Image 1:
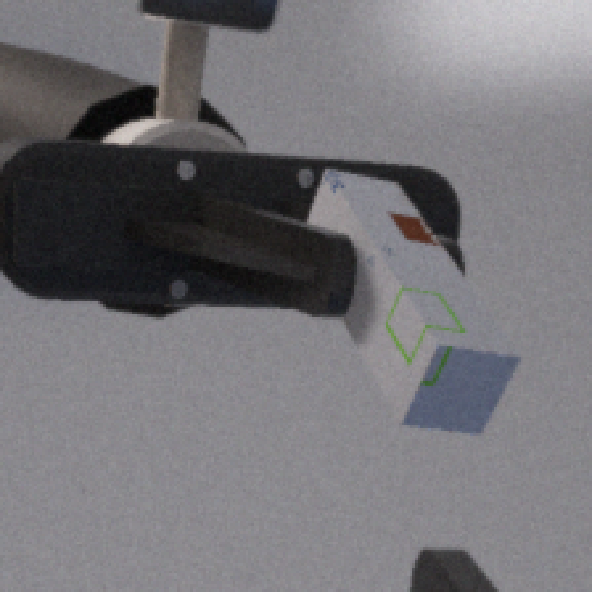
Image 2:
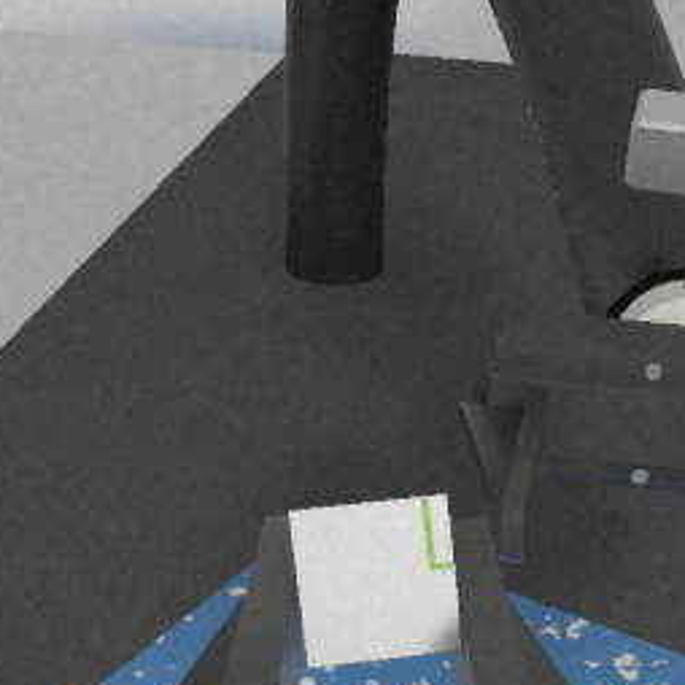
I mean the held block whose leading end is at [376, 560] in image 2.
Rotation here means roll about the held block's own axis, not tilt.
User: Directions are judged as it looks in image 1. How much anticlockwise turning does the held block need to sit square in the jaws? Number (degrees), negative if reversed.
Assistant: +7
